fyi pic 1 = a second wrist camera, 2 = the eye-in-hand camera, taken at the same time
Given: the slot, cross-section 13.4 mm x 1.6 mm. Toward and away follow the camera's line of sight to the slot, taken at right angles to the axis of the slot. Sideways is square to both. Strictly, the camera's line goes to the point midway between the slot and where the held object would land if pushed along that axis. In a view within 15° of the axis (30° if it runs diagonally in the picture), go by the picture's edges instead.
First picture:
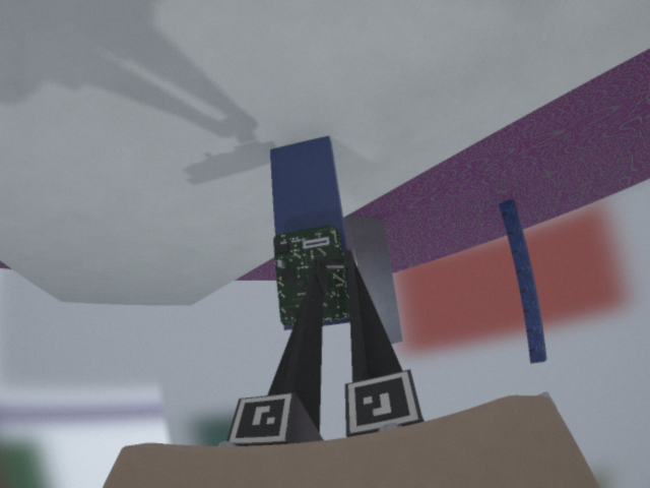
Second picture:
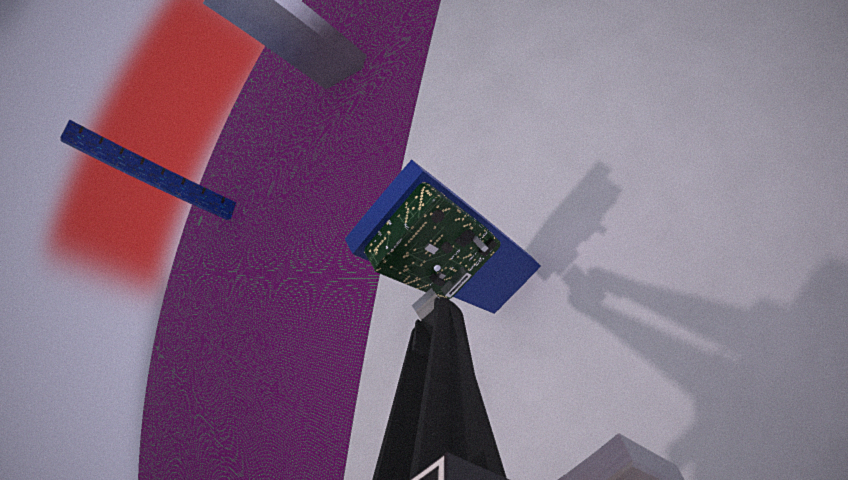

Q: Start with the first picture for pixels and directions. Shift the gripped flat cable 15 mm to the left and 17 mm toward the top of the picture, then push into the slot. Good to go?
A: No. Roll the gripped flat cable 8 deg anticlockwise, as seen from its tail end. Then make that move, and slide it straight in.

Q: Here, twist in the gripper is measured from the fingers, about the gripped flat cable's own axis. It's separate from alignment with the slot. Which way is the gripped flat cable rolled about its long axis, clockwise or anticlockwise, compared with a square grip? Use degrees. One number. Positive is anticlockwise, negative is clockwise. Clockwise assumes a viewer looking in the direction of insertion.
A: -14
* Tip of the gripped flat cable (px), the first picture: (339, 267)
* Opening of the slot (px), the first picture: (315, 242)
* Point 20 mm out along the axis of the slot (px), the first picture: (307, 234)
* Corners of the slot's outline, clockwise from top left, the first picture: (305, 243), (326, 239), (326, 242), (305, 245)
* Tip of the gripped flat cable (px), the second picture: (421, 297)
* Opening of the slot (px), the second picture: (458, 285)
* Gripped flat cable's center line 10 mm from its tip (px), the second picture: (431, 311)
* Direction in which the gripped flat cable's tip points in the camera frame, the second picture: [-0.46, -0.59, 0.66]
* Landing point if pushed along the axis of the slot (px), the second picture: (420, 294)
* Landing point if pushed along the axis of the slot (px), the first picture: (339, 268)

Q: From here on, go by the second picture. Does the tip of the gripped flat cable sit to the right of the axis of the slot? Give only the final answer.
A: No

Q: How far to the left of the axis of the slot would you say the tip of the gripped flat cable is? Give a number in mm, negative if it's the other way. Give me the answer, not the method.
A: 18
